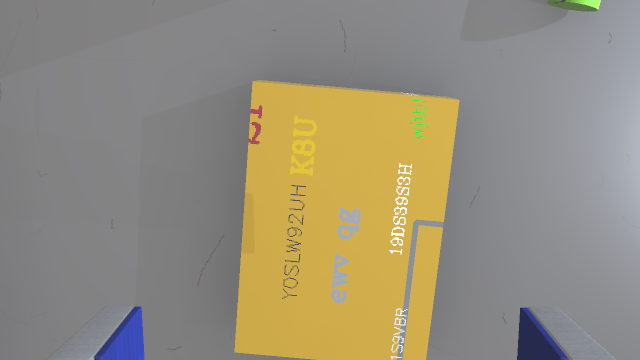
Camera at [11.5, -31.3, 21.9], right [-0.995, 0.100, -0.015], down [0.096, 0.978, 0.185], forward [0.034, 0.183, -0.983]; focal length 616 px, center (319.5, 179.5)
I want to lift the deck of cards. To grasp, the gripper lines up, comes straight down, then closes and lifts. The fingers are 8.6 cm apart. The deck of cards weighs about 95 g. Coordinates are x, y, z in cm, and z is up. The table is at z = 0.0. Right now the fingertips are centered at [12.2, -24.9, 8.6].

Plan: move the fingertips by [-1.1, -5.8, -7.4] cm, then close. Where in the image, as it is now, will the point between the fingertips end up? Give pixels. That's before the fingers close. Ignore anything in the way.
[345, 80]

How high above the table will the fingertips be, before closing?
1.2 cm

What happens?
It's held firmly, and lifts cleanly.

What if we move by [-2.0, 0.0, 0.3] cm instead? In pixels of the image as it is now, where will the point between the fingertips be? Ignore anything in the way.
[417, 343]
